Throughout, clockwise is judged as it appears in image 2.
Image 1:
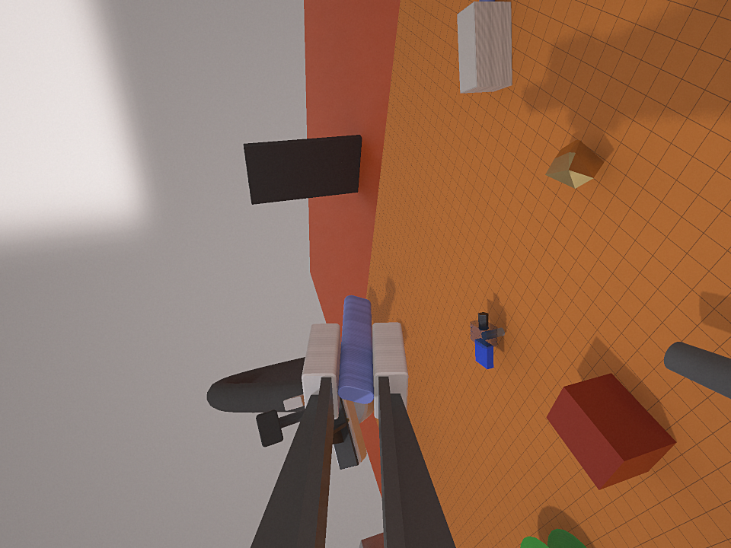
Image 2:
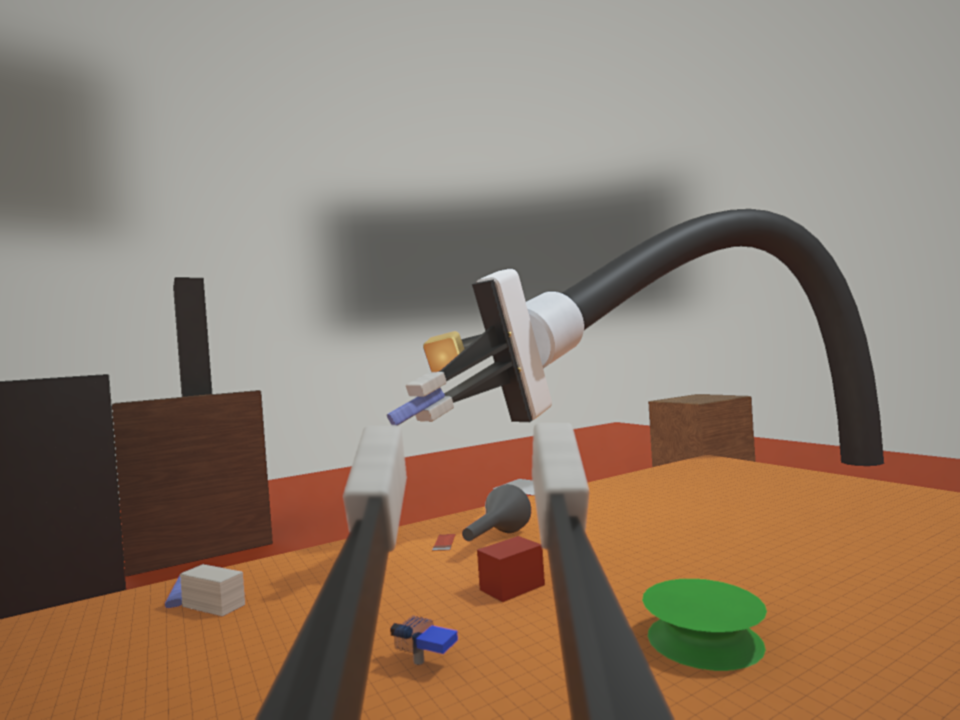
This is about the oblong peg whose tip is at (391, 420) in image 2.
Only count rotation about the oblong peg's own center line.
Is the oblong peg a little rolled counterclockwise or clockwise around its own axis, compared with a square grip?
Counterclockwise
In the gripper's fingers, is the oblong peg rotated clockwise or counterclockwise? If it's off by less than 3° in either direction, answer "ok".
Counterclockwise
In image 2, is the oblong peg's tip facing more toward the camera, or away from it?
Toward
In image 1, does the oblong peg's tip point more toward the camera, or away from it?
Away
